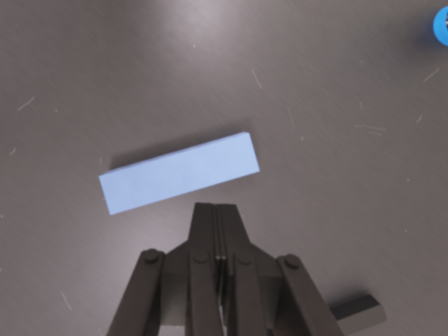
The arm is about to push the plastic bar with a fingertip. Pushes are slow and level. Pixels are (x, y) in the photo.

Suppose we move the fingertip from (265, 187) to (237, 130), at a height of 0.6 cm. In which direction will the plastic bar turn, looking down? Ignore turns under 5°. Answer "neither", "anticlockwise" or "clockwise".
anticlockwise
